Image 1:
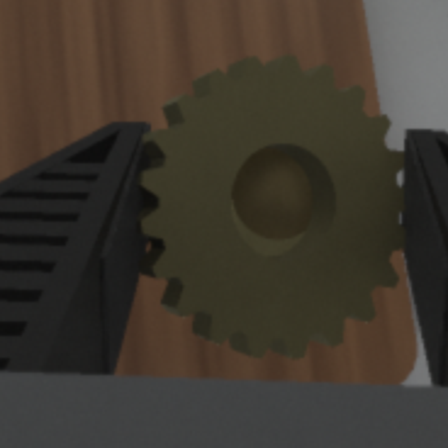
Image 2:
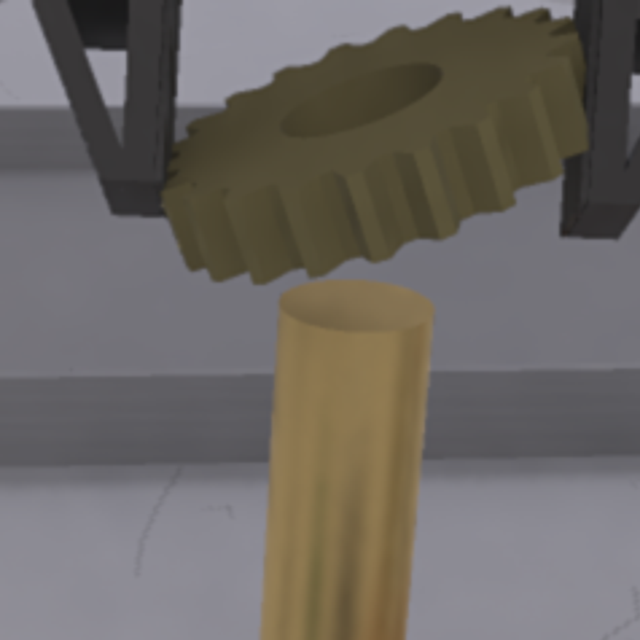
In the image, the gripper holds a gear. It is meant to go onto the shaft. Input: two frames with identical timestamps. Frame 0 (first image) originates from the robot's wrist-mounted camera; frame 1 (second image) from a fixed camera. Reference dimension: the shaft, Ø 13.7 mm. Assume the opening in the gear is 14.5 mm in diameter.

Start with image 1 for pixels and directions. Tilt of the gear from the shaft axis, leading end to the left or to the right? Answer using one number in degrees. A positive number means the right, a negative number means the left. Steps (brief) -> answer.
Leading end at (263, 201)
10 mm back along its center line: (291, 200)
If it were straight, that would be at (262, 202)
The difference has a component of 29.2 px to the right
At about 7.99 px/mm, that's 29.2 / 7.99 = 3.7 mm
Its back end leans asin(3.7 / 10) = 22° that way, so its leading end points to the left
Final answer: -22
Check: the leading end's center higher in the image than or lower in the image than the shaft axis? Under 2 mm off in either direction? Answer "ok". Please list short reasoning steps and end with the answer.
Leading end at (263, 201), shaft at (277, 190)
Gap along the axis ≈ 10.7 mm
Pushed straight on, it lands at (264, 200)
Its miss has a component of 10.1 px toward the bottom of the picture
Scale that way ≈ 7.08 px/mm
Offset = 10.1 / 7.08 = 1.4 mm
Final answer: ok
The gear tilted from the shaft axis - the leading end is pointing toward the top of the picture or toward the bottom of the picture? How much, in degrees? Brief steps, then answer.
Leading end at (263, 201)
10 mm back along its center line: (291, 200)
If it were straight, that would be at (262, 202)
The difference has a component of 1.5 px toward the top of the picture
At about 8.26 px/mm, that's 1.5 / 8.26 = 0.2 mm
Its back end leans asin(0.2 / 10) = 1° that way, so its leading end points toward the bottom of the picture
Final answer: down, 1°
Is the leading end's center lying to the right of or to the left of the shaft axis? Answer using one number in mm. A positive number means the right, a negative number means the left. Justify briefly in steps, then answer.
Leading end at (263, 201), shaft at (277, 190)
Gap along the axis ≈ 10.7 mm
Pushed straight on, it lands at (264, 200)
Its miss has a component of 13.3 px to the left
Scale that way ≈ 6.86 px/mm
Offset = 13.3 / 6.86 = 1.9 mm
Final answer: -1.9
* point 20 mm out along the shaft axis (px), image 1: (278, 190)
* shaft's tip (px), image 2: (356, 305)
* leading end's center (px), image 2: (387, 182)
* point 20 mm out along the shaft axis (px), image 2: (373, 77)
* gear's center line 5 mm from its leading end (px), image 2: (369, 128)
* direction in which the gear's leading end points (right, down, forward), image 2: [0.34, 0.81, 0.47]
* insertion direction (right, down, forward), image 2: [-0.03, 0.87, 0.50]
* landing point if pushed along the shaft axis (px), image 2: (378, 300)
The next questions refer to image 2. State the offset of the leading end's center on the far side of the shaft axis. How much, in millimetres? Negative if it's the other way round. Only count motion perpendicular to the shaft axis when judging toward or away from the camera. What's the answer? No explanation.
1.5
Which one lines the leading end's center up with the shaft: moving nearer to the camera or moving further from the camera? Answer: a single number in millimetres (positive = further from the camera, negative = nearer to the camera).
-1.5
